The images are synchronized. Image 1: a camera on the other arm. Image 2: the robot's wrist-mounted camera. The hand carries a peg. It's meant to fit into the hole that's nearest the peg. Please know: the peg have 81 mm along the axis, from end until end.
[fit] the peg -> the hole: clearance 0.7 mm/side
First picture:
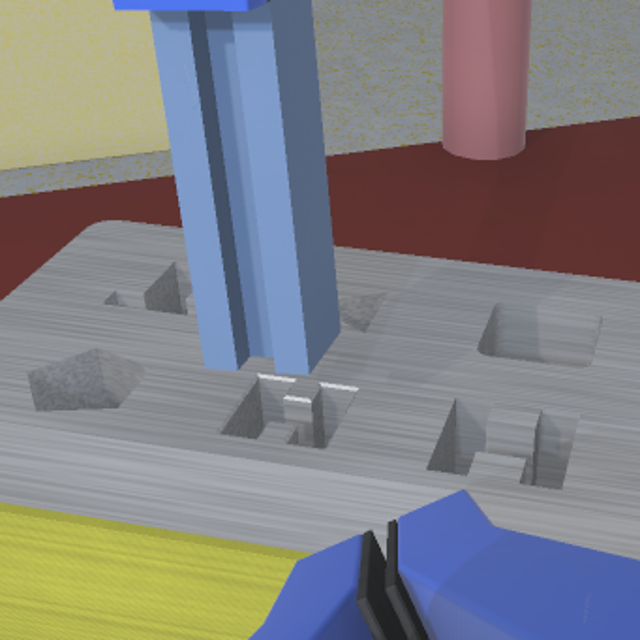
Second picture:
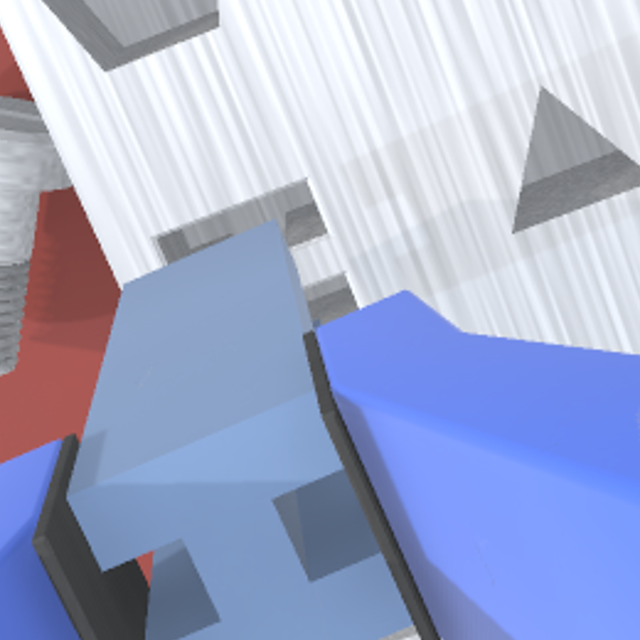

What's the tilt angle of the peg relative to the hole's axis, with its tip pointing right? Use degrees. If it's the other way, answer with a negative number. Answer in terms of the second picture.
-3
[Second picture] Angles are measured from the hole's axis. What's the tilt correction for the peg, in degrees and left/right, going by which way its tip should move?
3° right
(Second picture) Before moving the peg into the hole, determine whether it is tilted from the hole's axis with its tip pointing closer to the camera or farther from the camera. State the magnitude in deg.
Farther, 7°
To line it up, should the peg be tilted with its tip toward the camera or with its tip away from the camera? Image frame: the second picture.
Tilt it 7° with its tip toward the camera.
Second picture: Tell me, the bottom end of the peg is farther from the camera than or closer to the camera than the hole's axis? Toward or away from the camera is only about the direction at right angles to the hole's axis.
Farther
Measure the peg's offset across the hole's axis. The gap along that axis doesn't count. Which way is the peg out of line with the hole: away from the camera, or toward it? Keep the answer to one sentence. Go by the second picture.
It is out of line away from the camera.
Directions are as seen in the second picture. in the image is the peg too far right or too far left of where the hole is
too far left
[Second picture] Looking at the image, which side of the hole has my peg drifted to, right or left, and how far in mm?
Left, 3.1 mm
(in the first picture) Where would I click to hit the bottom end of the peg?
(275, 349)
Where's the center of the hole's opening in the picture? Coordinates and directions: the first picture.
(289, 409)
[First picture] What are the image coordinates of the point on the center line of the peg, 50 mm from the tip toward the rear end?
(244, 96)
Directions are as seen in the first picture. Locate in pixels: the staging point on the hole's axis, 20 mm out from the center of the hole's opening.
(282, 327)
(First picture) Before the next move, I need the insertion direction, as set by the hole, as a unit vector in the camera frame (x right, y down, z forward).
[-0.03, 0.81, 0.59]
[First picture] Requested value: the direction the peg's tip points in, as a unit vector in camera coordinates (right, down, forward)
[0.02, 0.87, 0.49]
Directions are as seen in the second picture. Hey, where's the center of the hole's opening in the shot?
(261, 283)
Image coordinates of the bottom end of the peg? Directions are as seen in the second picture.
(233, 324)
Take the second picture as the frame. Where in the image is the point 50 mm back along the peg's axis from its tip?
(239, 440)
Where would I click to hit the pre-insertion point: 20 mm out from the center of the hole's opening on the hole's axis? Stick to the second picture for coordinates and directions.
(256, 330)
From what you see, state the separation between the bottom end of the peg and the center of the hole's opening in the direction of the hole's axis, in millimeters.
16.5 mm
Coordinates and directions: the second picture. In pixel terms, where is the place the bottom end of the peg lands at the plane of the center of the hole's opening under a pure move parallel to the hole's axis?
(239, 285)
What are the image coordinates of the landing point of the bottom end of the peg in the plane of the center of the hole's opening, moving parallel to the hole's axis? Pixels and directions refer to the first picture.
(281, 417)
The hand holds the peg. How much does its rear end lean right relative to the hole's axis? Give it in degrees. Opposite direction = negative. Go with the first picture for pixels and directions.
-2
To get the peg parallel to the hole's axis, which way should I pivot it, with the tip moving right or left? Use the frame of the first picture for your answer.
Left
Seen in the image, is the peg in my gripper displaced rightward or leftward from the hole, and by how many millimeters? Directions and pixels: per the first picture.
Leftward, 1.9 mm
